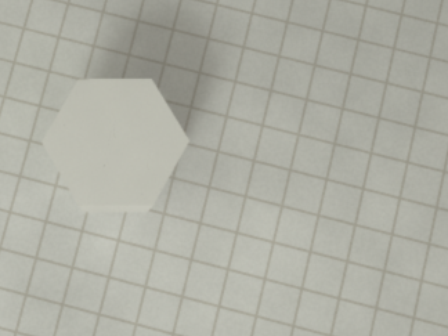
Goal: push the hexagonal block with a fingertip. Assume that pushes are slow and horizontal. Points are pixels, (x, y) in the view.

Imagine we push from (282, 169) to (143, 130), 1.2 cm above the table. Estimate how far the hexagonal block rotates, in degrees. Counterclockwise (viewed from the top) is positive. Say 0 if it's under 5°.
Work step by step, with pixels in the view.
In the view, it goes mostly left.
The center of mass is at (115, 150).
The push's line passes above the center of mass.
Pushing left, above the center of mass, turns it counterclockwise.
Answer: 19
